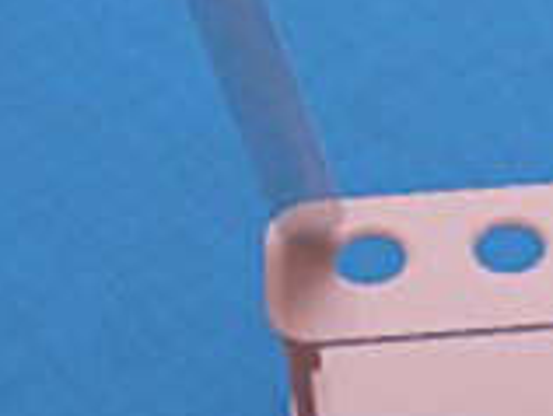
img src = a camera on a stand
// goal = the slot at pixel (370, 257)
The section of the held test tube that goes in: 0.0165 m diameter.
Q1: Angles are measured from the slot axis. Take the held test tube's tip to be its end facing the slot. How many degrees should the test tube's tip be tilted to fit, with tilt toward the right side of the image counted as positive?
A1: -9.7°
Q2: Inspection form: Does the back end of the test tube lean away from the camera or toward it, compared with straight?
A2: The back end leans 4.8° away from the camera.
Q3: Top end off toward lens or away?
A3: away
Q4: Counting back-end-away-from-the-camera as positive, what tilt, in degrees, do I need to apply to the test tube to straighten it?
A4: -4.8 degrees
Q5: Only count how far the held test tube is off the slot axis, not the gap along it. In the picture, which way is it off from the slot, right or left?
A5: left
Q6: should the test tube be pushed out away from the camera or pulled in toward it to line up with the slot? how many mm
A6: pulled in toward the camera, 9.3 mm
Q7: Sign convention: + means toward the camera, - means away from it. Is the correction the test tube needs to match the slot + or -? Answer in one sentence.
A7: The correction is +.
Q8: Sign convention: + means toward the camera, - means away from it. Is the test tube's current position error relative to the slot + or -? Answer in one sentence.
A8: The error is -.
